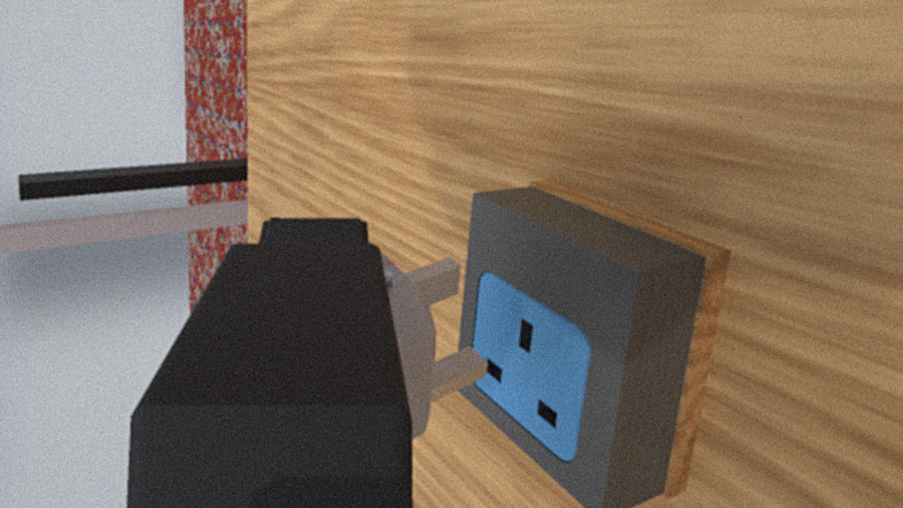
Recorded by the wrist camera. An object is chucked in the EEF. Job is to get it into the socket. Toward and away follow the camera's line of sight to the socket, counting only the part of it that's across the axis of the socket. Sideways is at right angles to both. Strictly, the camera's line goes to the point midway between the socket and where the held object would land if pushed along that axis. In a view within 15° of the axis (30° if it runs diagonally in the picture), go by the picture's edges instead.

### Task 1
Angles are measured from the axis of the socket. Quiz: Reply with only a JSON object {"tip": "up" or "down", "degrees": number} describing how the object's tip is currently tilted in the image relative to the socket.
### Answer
{"tip": "up", "degrees": 8}
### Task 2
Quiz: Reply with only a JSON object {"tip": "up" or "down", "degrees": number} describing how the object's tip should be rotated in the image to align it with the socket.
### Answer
{"tip": "down", "degrees": 8}
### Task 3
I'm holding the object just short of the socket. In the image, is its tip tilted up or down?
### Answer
Up
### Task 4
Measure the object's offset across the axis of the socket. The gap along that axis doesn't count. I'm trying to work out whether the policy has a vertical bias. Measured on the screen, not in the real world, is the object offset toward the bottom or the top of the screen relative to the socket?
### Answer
Top
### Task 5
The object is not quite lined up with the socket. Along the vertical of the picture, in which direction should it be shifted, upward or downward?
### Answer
Downward
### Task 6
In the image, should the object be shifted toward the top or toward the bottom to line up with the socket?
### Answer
Toward the bottom
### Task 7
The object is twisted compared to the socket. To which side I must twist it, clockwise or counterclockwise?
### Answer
Counterclockwise
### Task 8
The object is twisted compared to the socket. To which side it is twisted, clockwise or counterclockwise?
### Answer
Clockwise
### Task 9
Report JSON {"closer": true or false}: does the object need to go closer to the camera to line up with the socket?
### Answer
{"closer": false}
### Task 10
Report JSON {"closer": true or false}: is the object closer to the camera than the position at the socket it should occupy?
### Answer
{"closer": true}
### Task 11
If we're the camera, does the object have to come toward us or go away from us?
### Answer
away from us
